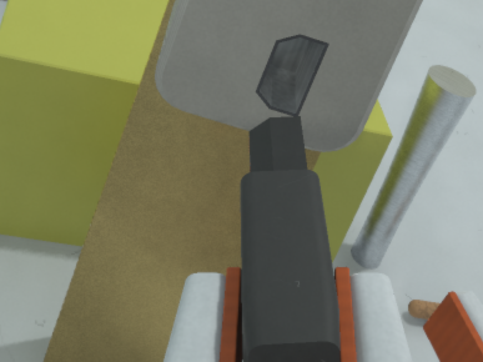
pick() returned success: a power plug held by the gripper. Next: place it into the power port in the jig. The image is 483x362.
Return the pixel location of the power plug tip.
(274, 159)

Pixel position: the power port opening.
(289, 73)

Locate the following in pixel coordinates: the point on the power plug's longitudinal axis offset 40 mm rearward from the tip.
(289, 343)

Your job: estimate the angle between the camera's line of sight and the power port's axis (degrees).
32 degrees

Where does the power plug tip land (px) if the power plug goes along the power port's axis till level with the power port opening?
(277, 69)

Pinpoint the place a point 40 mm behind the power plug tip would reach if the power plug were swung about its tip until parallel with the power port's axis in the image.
(270, 348)

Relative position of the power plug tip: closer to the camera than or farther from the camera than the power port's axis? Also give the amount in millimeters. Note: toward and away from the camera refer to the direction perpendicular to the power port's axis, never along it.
closer, 1.0 mm

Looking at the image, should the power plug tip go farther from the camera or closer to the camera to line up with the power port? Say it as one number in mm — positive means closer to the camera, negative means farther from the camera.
-1.0

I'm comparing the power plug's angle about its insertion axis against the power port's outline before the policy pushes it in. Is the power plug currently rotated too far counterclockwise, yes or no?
Yes.

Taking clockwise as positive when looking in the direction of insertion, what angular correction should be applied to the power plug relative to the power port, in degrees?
20°

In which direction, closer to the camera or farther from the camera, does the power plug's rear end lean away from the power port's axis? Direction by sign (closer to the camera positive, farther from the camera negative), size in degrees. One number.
1

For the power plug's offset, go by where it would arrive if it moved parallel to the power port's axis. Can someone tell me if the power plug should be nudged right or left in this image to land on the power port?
It should be nudged right.

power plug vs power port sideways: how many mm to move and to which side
2.7 mm, right
